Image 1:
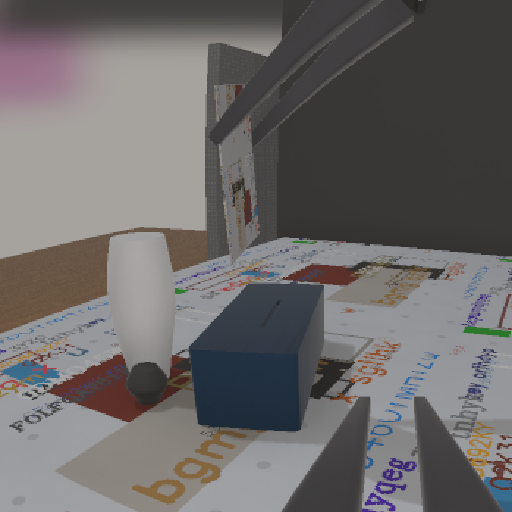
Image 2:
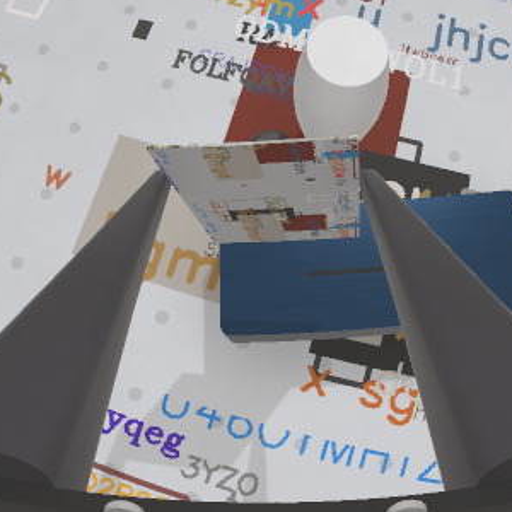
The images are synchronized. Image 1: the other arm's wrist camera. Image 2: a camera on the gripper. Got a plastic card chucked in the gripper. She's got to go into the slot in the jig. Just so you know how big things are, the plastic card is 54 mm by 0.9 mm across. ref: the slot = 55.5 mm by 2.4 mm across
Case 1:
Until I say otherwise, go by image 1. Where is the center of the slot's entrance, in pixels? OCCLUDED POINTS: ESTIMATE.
(271, 313)
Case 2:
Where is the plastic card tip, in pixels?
(246, 248)
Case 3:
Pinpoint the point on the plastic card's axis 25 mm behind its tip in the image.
(241, 202)
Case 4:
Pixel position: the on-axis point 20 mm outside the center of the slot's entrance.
(270, 281)
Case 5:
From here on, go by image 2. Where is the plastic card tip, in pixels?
(286, 239)
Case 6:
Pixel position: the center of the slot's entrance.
(370, 269)
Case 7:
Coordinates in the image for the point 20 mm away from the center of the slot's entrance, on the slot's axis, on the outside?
(377, 260)
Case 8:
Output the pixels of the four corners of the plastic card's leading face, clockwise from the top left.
(218, 240), (355, 234), (355, 237), (218, 243)
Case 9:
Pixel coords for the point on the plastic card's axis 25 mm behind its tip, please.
(278, 219)
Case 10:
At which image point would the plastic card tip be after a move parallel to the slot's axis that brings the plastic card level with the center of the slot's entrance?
(284, 264)
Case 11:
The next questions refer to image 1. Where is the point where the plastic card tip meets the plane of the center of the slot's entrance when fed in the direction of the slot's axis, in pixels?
(249, 332)
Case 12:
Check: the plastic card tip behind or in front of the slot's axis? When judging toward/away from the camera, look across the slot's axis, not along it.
In front
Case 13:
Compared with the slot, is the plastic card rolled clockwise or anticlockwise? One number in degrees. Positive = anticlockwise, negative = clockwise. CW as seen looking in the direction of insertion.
-2
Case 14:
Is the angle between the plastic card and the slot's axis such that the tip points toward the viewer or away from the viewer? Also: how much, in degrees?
6° away
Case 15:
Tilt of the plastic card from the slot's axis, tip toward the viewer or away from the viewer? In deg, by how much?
6° away
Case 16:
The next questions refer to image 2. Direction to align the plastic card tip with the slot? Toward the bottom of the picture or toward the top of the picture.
Down
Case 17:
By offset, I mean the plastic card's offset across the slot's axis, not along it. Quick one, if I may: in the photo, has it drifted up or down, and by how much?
Up, 4 mm
